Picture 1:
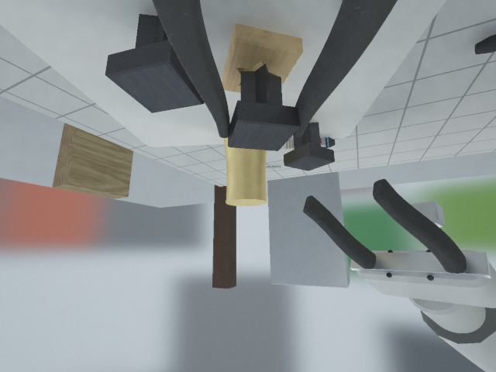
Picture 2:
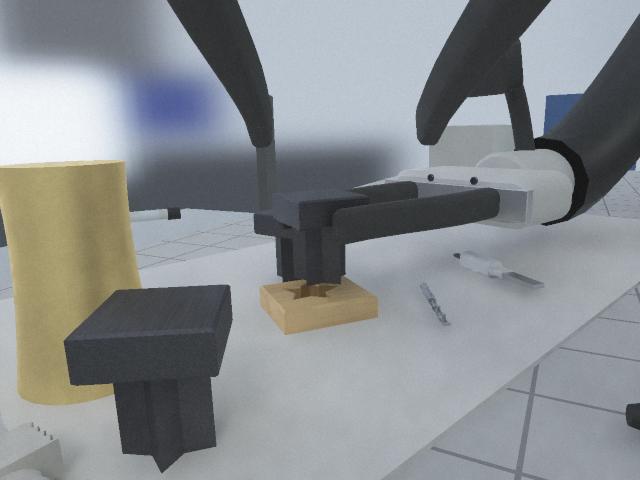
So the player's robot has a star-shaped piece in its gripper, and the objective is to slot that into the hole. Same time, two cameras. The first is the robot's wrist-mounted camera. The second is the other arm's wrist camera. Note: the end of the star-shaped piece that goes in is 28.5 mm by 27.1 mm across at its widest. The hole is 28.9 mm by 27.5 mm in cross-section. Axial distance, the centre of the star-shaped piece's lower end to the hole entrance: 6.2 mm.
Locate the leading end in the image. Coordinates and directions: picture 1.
(259, 78)
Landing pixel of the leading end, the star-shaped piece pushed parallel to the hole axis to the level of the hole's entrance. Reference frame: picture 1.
(259, 71)
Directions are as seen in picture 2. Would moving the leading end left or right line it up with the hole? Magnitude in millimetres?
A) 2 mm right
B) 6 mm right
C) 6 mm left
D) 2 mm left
C
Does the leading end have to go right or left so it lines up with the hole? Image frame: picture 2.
Left
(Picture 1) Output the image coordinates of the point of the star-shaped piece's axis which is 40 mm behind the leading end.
(260, 131)
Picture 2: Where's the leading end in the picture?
(321, 278)
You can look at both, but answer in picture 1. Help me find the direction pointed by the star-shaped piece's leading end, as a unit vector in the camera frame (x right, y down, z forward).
[-0.01, -0.97, 0.24]
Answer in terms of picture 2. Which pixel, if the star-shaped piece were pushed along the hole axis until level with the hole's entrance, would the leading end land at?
(321, 289)
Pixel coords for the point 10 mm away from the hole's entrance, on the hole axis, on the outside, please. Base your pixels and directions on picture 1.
(255, 88)
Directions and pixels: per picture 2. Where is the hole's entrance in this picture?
(310, 290)
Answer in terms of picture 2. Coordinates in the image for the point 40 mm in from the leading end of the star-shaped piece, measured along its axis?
(319, 204)
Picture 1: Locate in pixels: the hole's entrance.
(255, 76)
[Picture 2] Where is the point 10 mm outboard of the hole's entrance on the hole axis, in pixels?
(309, 272)
